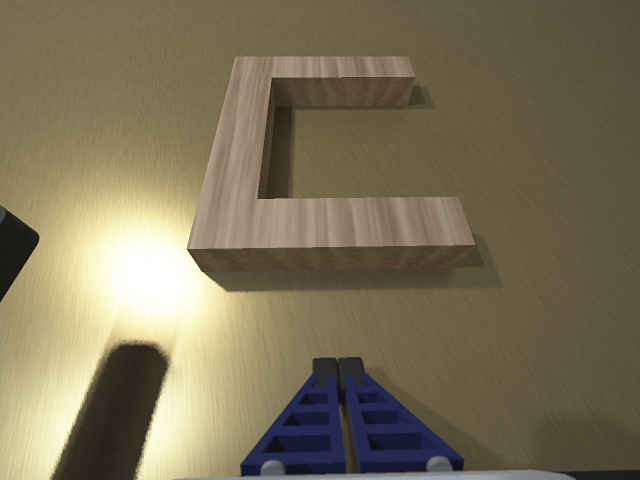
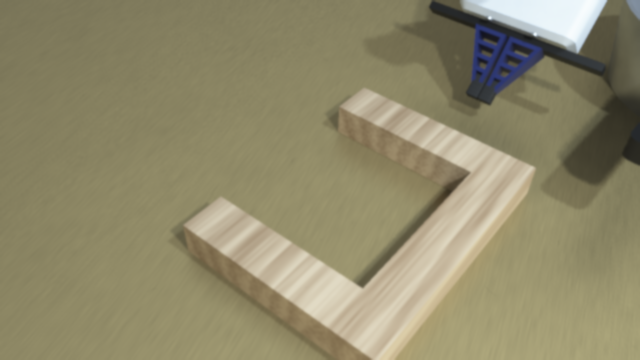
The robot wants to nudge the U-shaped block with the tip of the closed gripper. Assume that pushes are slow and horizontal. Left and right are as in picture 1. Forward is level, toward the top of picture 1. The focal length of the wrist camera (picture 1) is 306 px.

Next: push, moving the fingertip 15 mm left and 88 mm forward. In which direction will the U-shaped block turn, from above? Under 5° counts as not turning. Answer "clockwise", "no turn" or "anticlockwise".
no turn
